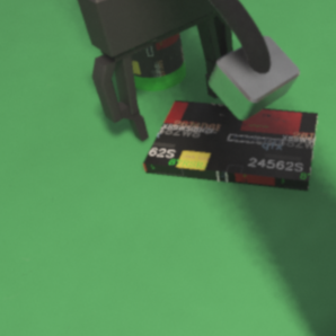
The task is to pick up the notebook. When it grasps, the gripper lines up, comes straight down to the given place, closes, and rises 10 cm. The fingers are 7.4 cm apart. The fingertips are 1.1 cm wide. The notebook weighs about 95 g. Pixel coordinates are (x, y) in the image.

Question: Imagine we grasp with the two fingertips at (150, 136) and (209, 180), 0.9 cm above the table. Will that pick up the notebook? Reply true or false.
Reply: false
